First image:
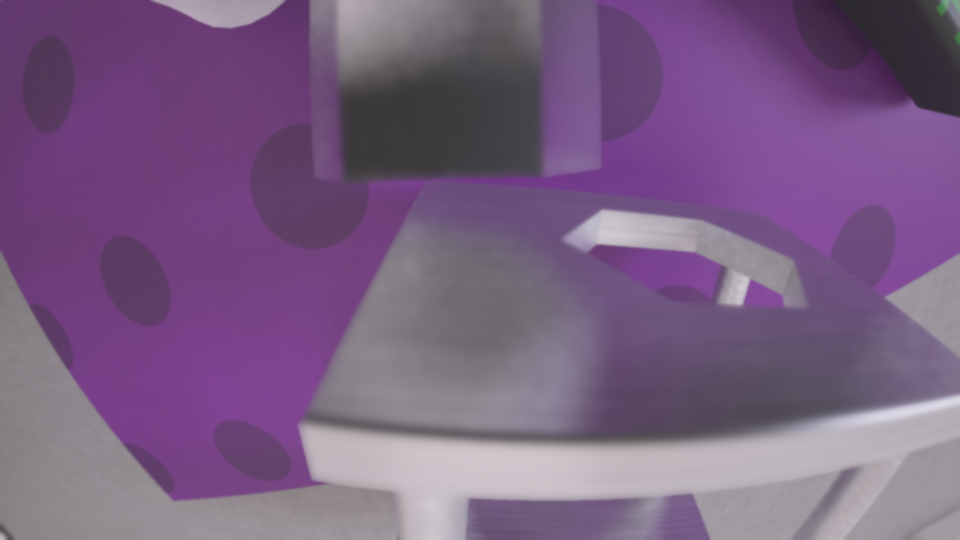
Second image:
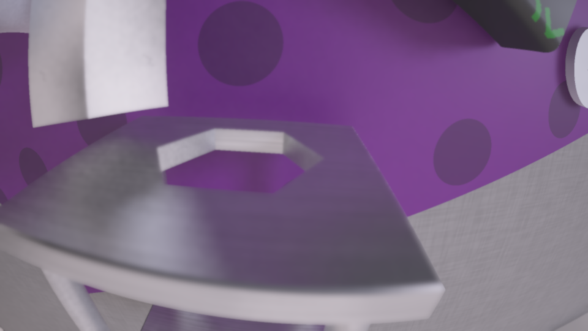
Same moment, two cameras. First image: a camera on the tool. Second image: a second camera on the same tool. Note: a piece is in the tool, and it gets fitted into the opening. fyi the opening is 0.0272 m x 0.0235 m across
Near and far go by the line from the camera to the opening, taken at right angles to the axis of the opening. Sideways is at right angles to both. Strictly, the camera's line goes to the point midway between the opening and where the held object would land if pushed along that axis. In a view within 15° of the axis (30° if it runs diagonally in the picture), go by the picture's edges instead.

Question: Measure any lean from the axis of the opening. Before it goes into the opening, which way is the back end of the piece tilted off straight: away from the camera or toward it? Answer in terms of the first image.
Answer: The back end is tilted 7° away from the camera.
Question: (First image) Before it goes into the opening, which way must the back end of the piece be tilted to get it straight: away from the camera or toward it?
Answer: The back end must be tilted 7° toward the camera.
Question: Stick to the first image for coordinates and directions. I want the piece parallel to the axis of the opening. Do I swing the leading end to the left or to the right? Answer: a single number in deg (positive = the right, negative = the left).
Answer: -7
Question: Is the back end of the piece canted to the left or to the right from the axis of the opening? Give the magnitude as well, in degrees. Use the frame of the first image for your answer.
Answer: 7° left
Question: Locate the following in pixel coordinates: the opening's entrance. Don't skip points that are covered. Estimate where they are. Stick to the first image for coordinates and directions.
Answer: [691, 250]
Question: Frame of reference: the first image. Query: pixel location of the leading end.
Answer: [454, 169]
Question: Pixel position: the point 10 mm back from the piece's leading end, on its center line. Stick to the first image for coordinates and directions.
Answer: [451, 58]
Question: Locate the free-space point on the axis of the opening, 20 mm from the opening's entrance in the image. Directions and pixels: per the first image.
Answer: [725, 49]
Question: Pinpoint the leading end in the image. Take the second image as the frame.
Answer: [103, 113]
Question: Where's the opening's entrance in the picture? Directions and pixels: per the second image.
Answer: [235, 152]
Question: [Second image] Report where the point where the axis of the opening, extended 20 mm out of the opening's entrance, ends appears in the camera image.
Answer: [238, 18]
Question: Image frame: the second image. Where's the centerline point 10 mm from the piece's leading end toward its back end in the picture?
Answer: [100, 56]
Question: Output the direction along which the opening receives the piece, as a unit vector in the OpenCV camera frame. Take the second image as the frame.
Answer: [-0.06, 0.91, 0.40]
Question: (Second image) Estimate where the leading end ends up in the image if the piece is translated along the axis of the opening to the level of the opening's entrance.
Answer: [108, 145]
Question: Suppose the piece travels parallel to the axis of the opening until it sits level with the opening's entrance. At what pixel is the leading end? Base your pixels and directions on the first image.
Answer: [451, 232]
